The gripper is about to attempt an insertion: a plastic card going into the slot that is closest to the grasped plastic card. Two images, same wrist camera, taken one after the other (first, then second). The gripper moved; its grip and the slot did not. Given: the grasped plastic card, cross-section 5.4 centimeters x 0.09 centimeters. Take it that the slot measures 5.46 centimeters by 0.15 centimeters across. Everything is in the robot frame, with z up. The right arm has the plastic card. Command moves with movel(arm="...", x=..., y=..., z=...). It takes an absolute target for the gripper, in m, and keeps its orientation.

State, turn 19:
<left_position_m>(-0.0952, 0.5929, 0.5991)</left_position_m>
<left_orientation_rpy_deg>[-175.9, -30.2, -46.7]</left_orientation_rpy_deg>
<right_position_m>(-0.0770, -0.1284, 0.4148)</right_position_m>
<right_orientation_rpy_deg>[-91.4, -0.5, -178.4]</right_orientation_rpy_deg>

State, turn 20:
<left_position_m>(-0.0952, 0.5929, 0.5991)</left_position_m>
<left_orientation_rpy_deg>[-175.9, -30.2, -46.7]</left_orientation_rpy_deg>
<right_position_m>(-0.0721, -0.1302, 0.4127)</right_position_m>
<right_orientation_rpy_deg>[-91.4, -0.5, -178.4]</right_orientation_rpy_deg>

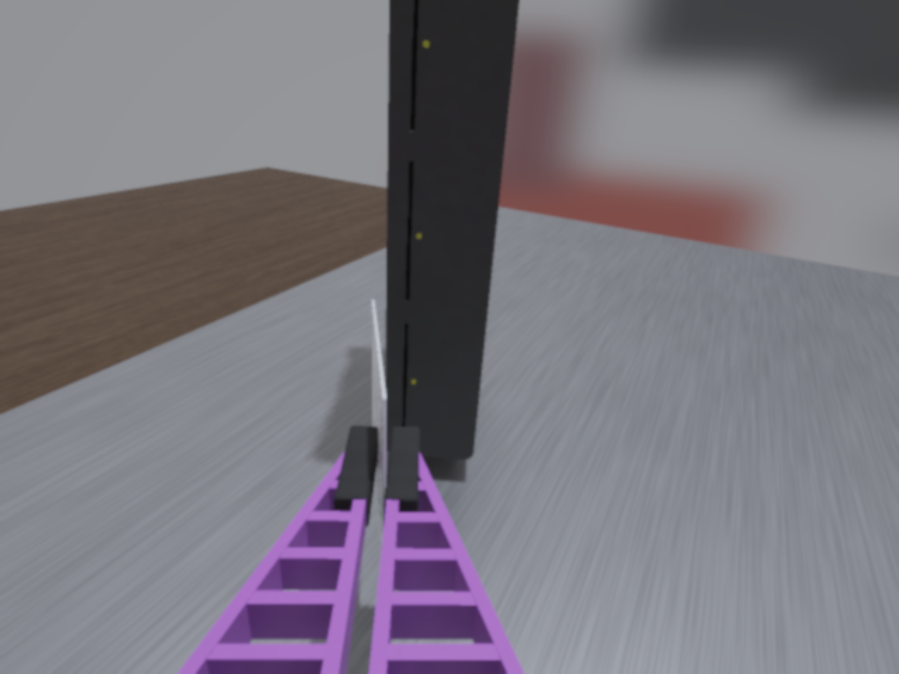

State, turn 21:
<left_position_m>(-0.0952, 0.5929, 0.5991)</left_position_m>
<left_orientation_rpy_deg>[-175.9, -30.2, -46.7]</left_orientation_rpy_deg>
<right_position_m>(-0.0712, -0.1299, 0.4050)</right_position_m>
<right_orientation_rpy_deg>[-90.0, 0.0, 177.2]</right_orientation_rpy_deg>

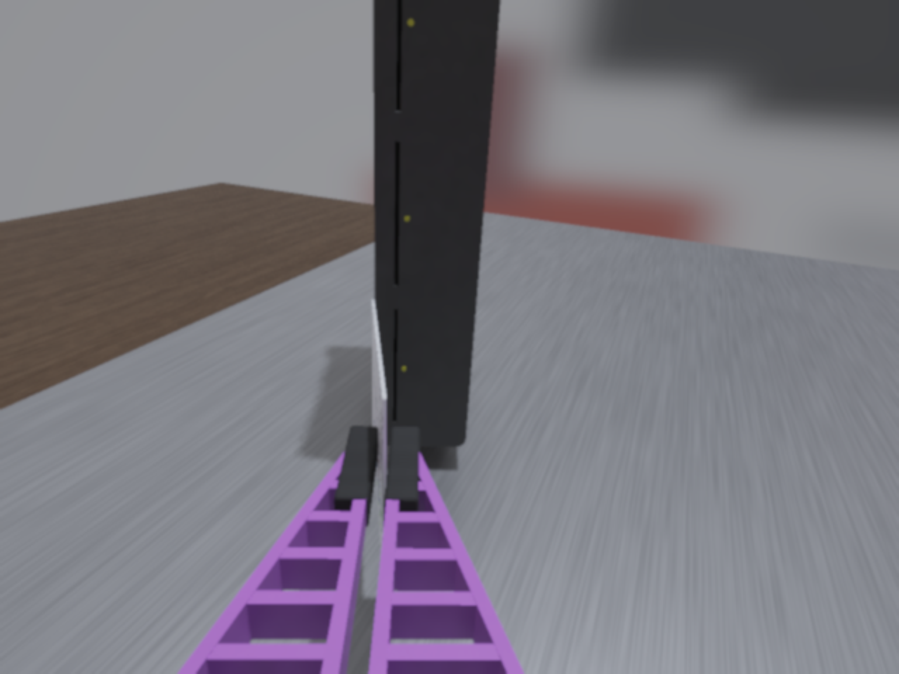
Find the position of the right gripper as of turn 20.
(-0.0721, -0.1302, 0.4127)

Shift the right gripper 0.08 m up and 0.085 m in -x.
movel(arm="right", x=-0.1562, y=-0.1299, z=0.4850)

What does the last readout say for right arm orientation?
[-90.0, 0.0, 177.2]
